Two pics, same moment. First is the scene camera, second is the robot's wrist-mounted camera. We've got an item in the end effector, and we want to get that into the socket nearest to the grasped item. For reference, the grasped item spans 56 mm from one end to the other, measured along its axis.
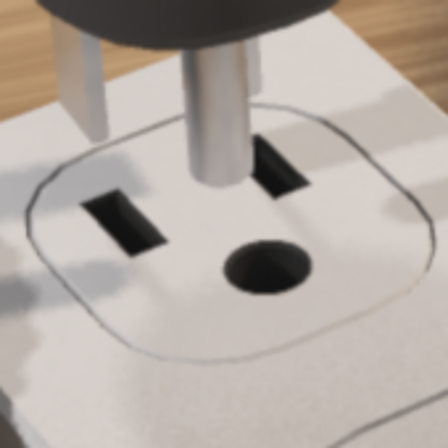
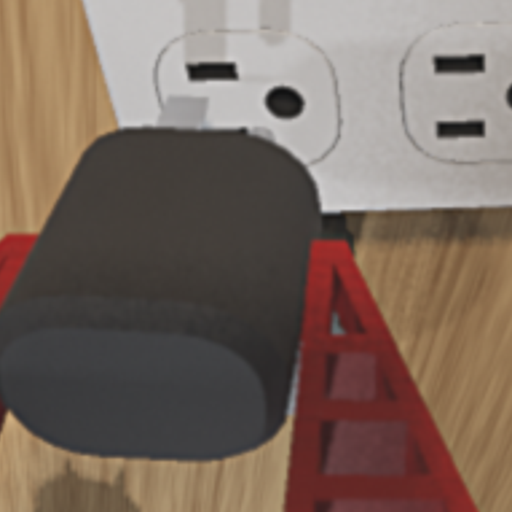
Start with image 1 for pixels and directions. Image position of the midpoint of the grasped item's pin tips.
[188, 134]
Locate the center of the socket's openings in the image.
[228, 227]
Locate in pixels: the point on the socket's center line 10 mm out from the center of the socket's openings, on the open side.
[219, 118]
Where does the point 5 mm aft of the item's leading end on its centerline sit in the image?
[184, 77]
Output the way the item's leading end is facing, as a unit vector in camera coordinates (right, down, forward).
[0.04, 0.70, 0.72]
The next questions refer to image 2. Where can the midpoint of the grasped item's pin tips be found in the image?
[225, 134]
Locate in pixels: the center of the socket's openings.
[249, 104]
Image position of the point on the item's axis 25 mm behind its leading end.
[192, 231]
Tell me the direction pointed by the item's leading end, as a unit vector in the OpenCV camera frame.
[0.01, -0.63, 0.78]
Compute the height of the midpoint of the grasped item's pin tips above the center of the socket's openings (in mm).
7
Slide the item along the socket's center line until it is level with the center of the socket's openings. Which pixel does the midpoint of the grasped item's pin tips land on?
[232, 110]
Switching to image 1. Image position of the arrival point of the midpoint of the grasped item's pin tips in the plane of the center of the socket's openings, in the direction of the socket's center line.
[195, 212]
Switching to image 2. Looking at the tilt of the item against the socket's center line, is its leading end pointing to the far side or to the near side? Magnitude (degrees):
1 degree to the far side
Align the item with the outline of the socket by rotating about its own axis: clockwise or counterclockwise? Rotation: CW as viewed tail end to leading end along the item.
counterclockwise
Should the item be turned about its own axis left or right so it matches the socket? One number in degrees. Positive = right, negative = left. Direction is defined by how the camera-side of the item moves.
-5
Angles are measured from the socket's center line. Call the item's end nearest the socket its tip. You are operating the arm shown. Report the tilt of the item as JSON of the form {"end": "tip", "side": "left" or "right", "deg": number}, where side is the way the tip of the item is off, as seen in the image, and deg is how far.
{"end": "tip", "side": "right", "deg": 2}
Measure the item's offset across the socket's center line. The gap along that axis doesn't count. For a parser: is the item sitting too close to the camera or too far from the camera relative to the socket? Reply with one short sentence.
It is too far from the camera.
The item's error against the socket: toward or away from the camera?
Away
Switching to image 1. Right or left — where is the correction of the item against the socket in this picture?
Right
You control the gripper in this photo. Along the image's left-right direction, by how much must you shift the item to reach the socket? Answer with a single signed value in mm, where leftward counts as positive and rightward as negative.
-2 mm
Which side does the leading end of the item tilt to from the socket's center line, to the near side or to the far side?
near side
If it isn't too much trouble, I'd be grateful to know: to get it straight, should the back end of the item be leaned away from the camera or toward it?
Toward
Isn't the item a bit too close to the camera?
No
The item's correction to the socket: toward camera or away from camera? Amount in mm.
Toward camera, 2 mm.
